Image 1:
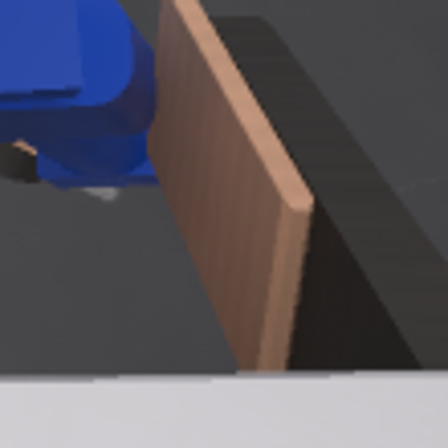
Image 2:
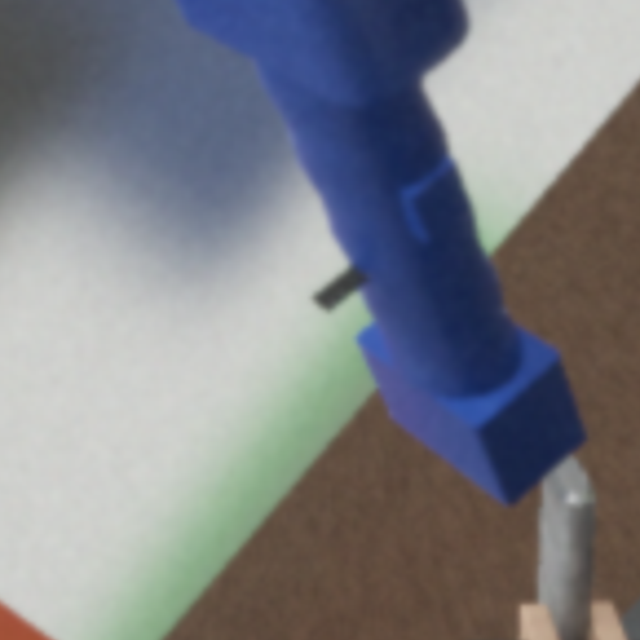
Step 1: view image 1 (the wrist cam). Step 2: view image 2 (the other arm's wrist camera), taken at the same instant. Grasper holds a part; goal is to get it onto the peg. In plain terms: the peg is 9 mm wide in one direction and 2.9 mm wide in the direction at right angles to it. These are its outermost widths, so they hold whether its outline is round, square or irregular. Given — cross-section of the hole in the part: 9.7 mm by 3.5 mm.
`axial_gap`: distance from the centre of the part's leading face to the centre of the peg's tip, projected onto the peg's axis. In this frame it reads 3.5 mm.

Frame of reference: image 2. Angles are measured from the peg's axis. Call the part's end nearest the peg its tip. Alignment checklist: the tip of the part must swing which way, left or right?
left

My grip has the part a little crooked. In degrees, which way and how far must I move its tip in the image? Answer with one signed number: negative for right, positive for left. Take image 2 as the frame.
15°

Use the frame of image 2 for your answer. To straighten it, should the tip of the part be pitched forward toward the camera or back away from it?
The tip should be pitched forward toward the camera.

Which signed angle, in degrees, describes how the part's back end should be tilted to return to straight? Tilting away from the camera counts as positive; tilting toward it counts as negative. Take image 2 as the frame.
+31°

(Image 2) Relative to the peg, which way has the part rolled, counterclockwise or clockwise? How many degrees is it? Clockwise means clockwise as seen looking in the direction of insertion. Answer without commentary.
counterclockwise, 31°

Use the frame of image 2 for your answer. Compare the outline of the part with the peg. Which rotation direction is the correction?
Clockwise

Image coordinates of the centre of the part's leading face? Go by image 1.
(114, 149)

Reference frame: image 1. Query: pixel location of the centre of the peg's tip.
(84, 181)

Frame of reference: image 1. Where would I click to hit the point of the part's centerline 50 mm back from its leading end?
(7, 62)

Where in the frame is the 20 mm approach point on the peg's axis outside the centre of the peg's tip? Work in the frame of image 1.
(102, 264)

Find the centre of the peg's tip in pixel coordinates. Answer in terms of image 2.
(569, 473)

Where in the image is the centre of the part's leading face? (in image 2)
(487, 428)

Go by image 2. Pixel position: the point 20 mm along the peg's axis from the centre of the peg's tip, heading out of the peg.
(580, 215)

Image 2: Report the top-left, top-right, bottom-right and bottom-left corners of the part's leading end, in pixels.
(390, 418), (465, 354), (592, 439), (510, 511)

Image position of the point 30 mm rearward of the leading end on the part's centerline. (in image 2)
(362, 127)

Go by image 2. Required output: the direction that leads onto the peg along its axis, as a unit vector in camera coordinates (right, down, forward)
[0.01, 0.96, 0.27]

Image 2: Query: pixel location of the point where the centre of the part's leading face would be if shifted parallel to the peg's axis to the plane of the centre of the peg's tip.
(486, 471)

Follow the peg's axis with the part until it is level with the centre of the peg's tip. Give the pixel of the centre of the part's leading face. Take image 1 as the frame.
(111, 137)

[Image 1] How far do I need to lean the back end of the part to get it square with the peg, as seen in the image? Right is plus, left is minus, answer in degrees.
9°
